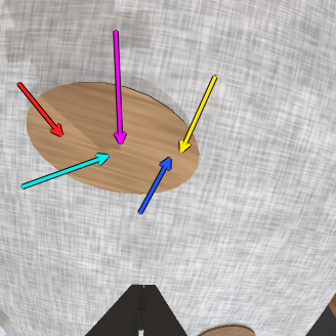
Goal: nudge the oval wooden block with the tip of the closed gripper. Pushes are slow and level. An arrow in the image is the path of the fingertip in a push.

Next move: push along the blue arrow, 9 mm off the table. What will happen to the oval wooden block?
It slides, and turns counterclockwise by about 25° (seen from above).
